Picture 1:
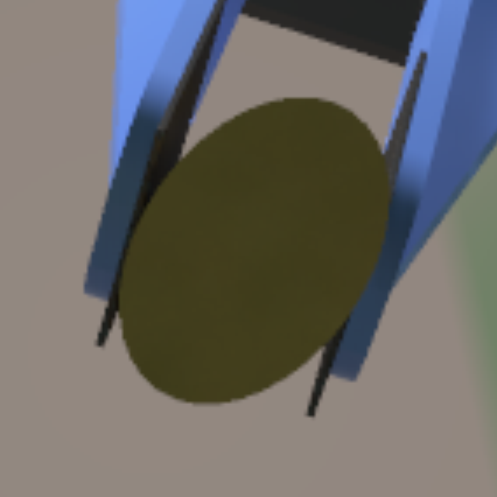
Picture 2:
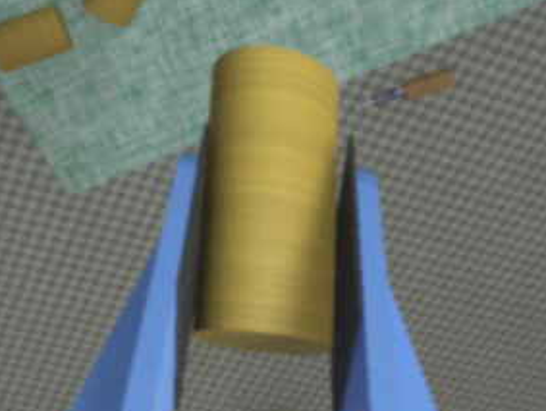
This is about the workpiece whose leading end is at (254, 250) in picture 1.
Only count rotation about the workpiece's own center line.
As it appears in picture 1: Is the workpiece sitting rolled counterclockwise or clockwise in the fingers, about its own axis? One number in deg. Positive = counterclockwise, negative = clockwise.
-17

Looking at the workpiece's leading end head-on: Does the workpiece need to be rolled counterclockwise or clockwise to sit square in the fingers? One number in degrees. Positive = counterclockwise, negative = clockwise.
17

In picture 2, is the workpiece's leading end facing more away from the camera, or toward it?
away

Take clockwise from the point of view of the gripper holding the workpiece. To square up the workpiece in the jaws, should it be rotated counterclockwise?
no
